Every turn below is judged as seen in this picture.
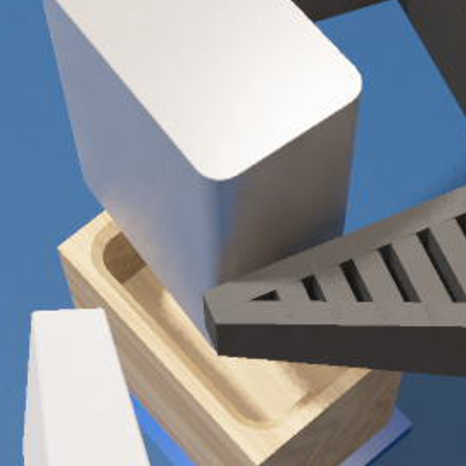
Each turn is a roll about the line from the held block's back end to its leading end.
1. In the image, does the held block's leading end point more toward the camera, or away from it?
away
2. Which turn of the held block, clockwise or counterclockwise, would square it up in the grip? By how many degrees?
14° clockwise
